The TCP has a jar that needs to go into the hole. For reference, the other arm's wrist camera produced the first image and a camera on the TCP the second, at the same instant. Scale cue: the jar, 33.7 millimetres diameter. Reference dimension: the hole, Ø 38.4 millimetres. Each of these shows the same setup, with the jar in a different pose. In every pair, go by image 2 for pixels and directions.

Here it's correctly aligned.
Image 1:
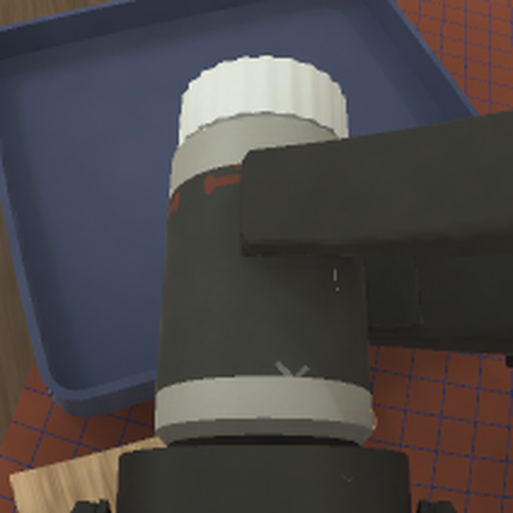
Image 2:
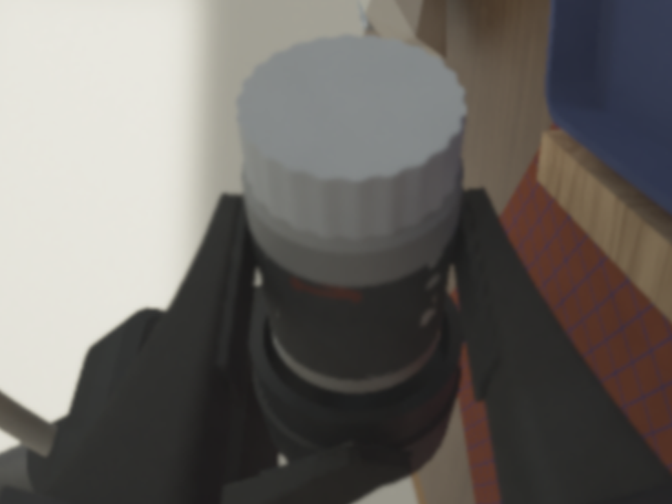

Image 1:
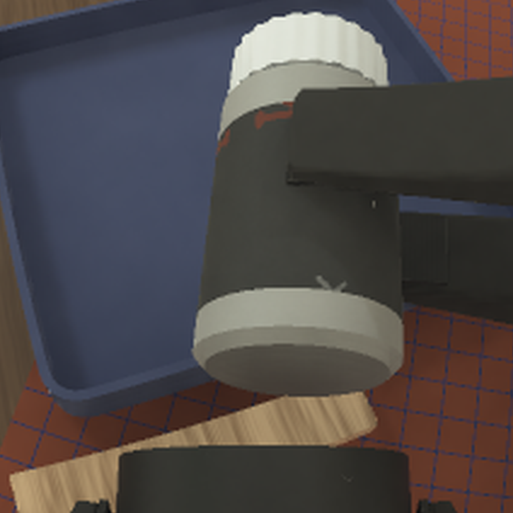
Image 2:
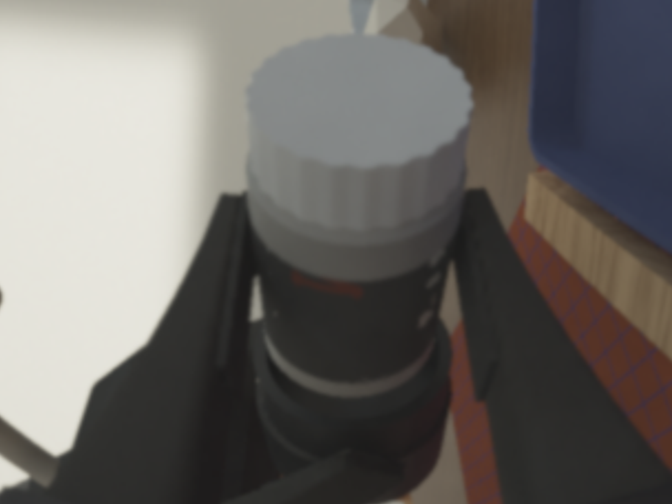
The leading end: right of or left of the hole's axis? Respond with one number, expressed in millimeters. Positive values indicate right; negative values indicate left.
0

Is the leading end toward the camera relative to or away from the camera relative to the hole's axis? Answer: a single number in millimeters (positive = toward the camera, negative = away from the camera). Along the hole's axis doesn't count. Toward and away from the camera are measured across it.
5

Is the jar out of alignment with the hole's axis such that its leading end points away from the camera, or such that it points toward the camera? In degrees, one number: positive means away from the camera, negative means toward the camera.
3.8
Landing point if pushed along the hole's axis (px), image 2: [351, 367]

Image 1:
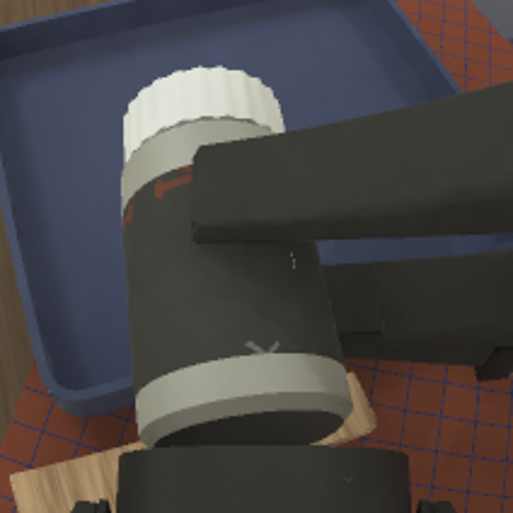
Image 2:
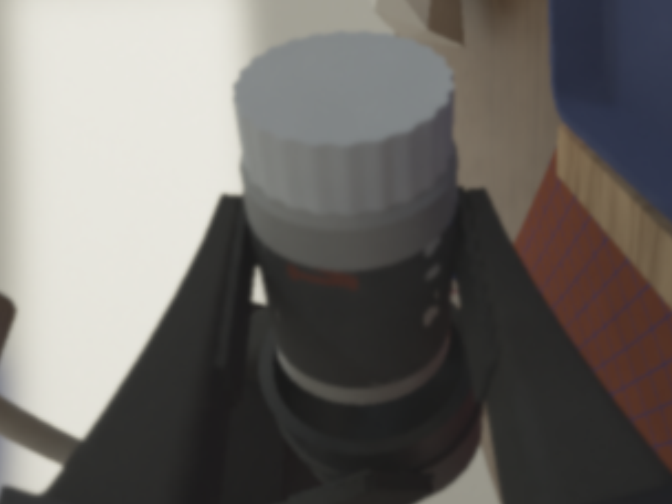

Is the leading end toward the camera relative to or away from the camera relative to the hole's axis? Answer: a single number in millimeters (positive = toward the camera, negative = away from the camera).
-2

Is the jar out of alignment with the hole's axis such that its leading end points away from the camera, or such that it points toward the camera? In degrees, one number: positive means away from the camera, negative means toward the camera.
-7.8
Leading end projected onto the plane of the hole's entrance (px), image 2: [365, 349]

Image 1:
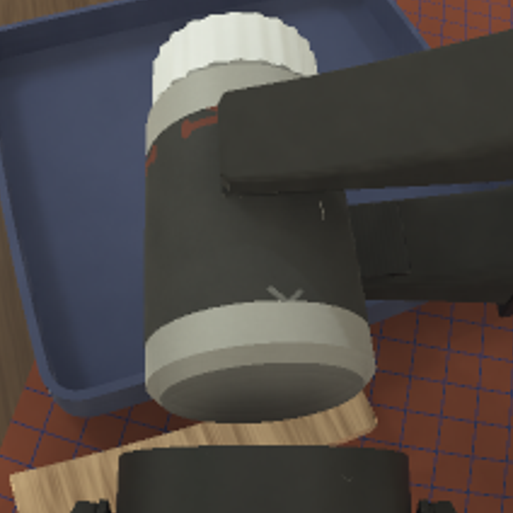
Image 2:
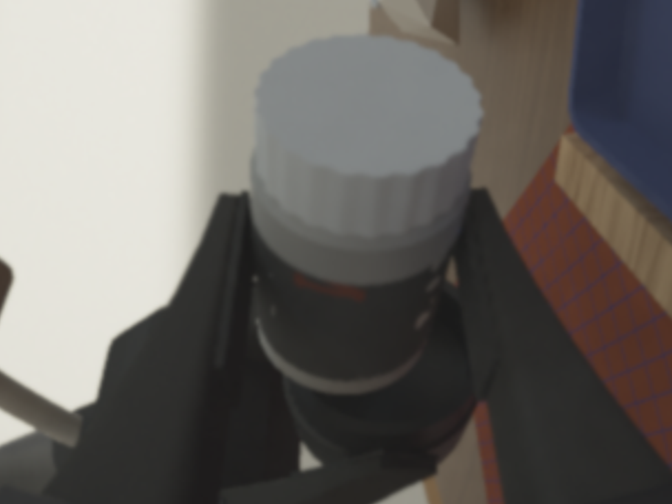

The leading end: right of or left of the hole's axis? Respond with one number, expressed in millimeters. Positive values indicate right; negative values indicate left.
-9

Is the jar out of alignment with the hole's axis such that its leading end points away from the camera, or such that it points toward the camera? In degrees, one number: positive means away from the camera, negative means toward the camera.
-5.1
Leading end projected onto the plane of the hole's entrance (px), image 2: [343, 344]

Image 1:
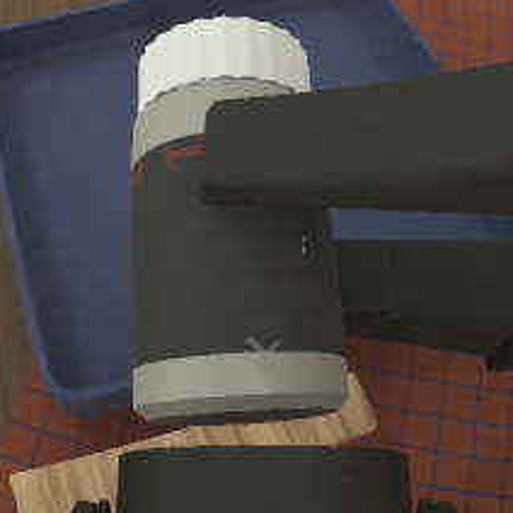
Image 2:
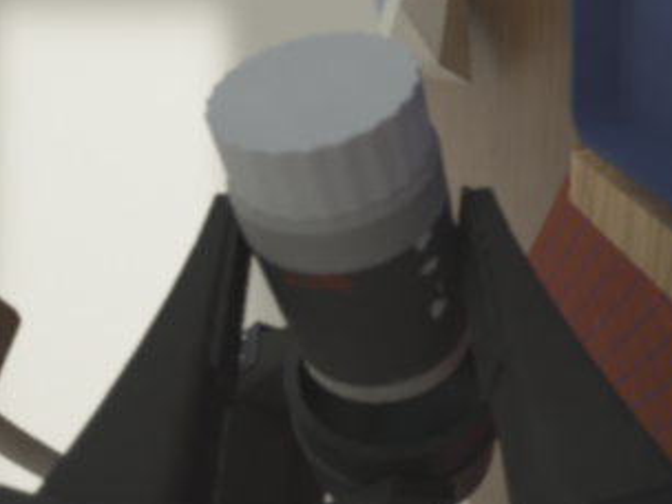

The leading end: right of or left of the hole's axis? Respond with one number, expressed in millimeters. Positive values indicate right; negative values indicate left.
0

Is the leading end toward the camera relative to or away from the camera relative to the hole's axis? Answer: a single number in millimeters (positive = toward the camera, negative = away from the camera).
-3

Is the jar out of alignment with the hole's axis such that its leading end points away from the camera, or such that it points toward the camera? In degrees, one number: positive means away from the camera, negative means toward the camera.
-4.2
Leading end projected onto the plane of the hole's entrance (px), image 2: [389, 354]
